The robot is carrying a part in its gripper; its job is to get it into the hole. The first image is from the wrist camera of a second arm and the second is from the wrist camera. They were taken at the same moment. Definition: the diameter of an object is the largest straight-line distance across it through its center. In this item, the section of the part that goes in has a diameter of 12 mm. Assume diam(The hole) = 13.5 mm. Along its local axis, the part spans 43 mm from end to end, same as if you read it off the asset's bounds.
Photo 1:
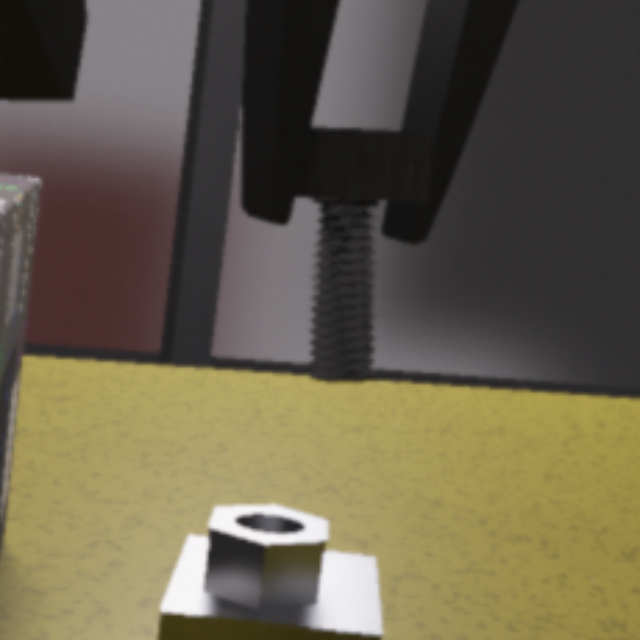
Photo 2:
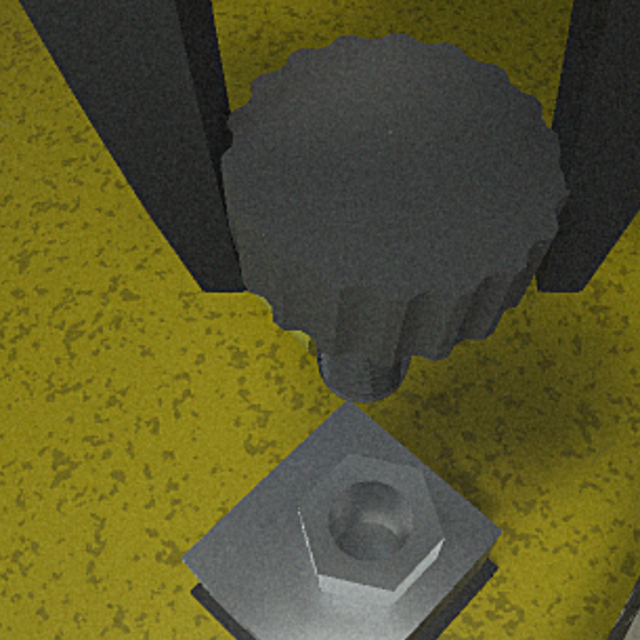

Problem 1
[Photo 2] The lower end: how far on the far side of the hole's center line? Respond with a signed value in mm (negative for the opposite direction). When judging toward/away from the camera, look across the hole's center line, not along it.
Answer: 11.7

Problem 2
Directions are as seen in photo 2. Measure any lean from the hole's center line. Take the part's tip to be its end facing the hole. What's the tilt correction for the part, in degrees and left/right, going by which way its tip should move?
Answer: 4° right

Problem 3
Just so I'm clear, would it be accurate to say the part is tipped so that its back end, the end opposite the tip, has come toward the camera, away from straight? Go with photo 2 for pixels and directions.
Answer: Yes

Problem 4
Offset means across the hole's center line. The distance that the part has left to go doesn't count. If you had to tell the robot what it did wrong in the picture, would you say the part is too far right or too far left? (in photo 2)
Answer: I'd say it's too far left.

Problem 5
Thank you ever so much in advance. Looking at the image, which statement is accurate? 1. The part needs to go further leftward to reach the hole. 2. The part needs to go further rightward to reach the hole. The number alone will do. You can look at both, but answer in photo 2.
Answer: 2
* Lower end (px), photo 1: (341, 378)
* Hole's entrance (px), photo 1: (270, 523)
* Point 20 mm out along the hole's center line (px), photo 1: (283, 417)
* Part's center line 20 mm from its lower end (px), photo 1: (344, 264)
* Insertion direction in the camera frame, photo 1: [-0.14, 0.98, 0.14]
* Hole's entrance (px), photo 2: (370, 520)
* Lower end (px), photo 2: (361, 362)
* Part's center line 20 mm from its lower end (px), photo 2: (375, 286)
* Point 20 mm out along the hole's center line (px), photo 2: (373, 475)
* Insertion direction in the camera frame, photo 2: [-0.05, 0.41, 0.91]
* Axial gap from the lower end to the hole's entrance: 29.9 mm
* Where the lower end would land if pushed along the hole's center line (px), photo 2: (360, 452)
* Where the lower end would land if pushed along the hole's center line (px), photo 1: (319, 541)

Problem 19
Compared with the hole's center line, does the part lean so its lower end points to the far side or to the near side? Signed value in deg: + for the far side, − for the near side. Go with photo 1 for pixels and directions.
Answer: -1

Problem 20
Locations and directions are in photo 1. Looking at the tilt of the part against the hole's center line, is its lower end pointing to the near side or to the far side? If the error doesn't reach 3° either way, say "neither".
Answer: neither
